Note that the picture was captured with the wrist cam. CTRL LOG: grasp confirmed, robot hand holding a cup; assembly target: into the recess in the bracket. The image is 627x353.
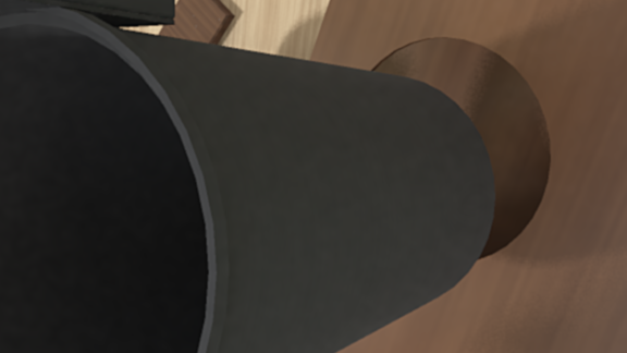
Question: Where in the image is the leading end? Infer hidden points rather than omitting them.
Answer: (386, 191)
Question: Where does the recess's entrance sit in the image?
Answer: (441, 151)
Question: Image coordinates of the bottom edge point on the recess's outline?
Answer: (468, 262)
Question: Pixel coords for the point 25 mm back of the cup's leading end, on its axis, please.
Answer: (324, 202)
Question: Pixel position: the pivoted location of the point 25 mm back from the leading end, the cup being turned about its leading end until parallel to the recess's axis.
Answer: (325, 208)
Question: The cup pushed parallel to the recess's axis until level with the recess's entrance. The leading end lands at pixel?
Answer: (425, 181)
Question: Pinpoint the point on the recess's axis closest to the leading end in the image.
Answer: (404, 159)
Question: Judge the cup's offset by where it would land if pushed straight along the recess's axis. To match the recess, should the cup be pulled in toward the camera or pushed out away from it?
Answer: Pulled in
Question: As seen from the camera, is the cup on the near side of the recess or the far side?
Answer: far
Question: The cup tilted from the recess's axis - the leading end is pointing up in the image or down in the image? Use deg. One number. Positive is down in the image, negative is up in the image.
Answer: 3.1
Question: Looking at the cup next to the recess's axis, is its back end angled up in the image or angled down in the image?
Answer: up
